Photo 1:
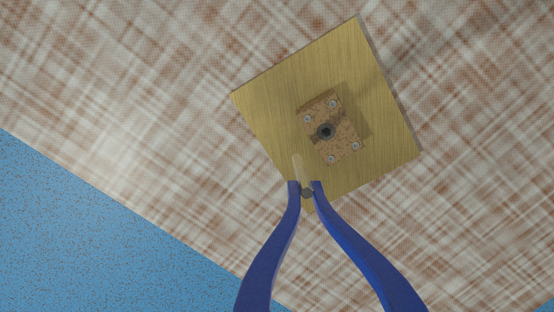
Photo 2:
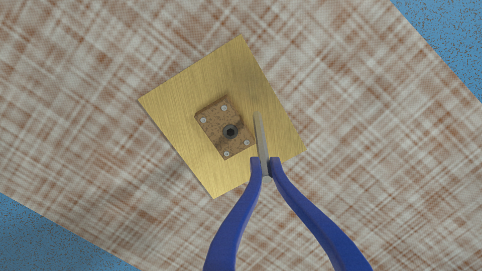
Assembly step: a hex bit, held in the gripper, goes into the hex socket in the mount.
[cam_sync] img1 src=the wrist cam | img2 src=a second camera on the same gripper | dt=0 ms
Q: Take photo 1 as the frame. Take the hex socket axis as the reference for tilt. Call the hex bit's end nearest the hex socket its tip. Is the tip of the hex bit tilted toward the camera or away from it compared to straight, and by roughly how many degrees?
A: Away from the camera, 10°
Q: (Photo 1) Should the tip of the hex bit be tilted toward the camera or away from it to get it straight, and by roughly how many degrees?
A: Toward the camera, 10°
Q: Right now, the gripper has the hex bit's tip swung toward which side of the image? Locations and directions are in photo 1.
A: Left
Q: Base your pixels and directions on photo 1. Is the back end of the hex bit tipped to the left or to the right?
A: right
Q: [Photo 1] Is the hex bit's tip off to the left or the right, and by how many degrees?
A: The left, 3°
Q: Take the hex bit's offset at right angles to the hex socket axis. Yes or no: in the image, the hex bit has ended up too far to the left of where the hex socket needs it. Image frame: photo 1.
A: Yes
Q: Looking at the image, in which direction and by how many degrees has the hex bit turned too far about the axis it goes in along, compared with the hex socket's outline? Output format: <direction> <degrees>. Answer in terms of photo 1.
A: clockwise 14
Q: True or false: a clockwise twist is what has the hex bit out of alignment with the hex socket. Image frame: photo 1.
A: True
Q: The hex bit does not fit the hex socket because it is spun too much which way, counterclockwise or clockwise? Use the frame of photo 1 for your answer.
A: clockwise
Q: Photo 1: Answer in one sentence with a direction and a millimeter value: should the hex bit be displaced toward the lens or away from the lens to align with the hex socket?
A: It should be displaced 9.4 mm toward the lens.
